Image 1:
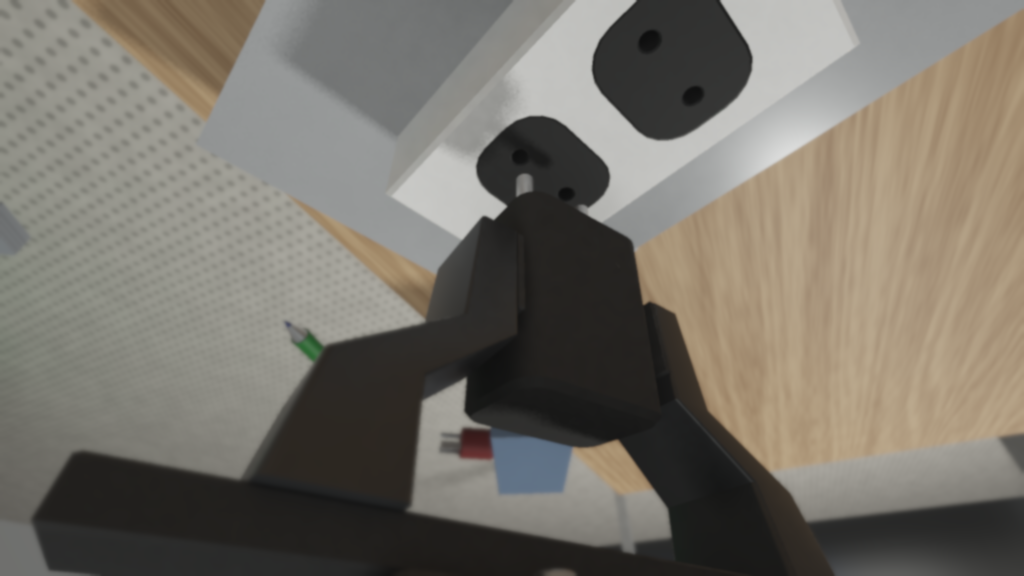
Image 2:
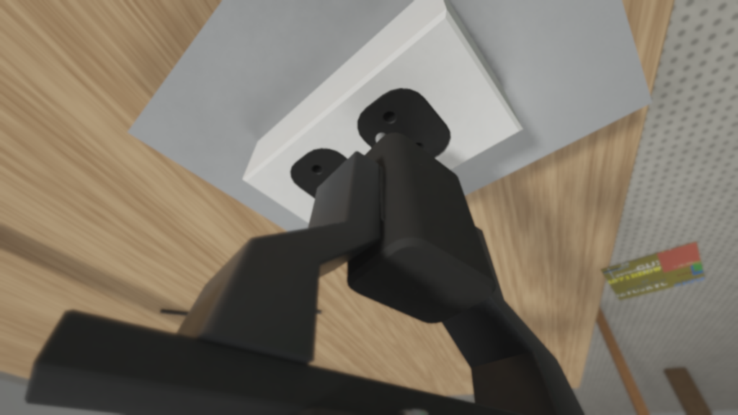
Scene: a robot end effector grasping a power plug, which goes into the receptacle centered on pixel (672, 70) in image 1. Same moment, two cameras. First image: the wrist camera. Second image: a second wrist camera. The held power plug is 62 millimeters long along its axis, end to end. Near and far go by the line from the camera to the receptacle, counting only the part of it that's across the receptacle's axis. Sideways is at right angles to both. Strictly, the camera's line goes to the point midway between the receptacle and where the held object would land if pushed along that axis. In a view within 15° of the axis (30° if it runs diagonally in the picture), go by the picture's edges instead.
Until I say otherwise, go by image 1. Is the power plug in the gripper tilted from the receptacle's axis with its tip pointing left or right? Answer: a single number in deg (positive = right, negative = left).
4
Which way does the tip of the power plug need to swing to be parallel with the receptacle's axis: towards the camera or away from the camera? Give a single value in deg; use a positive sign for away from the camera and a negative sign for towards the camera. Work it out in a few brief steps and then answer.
Tip at (553, 194)
50 mm back along its center line: (560, 363)
If it were straight, that would be at (573, 354)
The difference has a component of 7.3 px away from the camera
At about 2.68 px/mm, that's 7.3 / 2.68 = 2.7 mm
Its rear end leans asin(2.7 / 50) = 3° that way, so its tip points towards the camera
Answer: 3
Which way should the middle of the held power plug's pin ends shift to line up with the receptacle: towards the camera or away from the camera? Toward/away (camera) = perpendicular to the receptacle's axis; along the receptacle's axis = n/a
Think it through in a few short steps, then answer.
Image 1: tip at (553, 194), receptacle at (672, 70)
Image 2: tip at (400, 150), receptacle at (332, 181)
Let g be the gap along the axis, d the offset away from image 1's camera, and s the offset to the right in image 1
s ≈ -35.6 mm
In image 1 it looks 10.7 mm out along the axis: 0.53 g + 0.82 d + 0.22 s = 10.7
In image 2 it looks -15.8 mm out along the axis: 0.69 g - 0.64 d + 0.33 s = -15.8
Solving: g = 9.4 mm, d = 16.5 mm
Answer: towards
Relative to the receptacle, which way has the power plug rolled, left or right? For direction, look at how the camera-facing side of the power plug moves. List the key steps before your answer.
Across its tip, its midline runs from (518, 175) to (585, 212)
Matched to the receptacle, that would run from (522, 171) to (580, 215)
So it's rolled about 9° left
Answer: left
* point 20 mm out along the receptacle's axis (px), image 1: (695, 116)
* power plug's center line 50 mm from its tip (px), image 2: (417, 251)
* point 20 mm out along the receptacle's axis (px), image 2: (327, 213)
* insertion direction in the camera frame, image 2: [0.03, -0.74, 0.67]
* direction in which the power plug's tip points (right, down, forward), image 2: [-0.02, -0.69, 0.73]
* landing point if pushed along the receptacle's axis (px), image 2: (399, 135)
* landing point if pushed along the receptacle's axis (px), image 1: (550, 172)
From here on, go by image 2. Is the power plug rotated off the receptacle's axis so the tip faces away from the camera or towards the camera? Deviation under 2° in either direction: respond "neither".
away
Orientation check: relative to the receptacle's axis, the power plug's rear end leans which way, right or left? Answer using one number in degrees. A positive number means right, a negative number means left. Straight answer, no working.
3
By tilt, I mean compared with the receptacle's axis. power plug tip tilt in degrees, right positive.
-3
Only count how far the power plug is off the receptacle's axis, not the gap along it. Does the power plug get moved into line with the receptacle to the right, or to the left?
left
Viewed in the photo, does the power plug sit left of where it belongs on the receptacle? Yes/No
No
